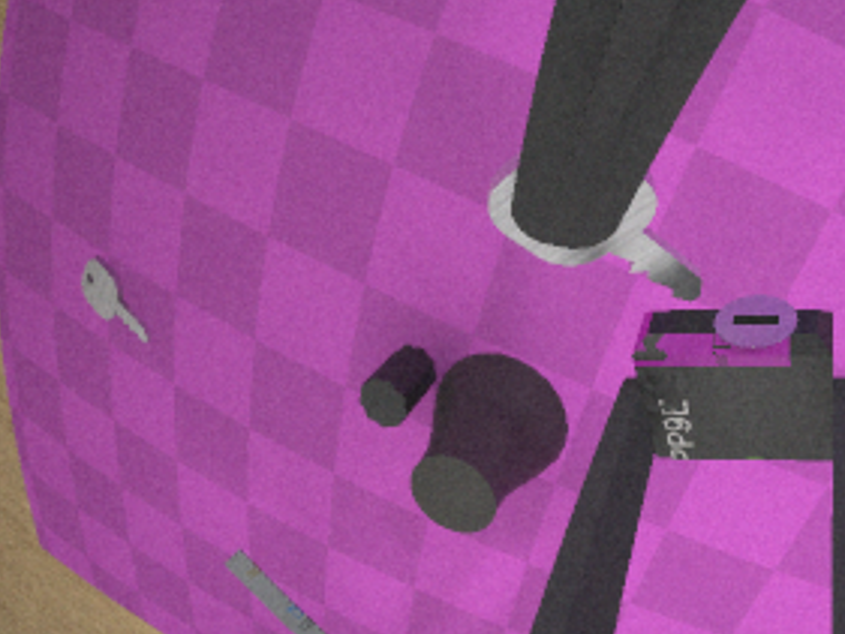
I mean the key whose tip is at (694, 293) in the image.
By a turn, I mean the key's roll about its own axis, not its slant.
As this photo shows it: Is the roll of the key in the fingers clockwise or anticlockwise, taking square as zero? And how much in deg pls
Anticlockwise, 10°

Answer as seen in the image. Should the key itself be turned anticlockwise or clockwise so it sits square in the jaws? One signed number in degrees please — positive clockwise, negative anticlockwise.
10
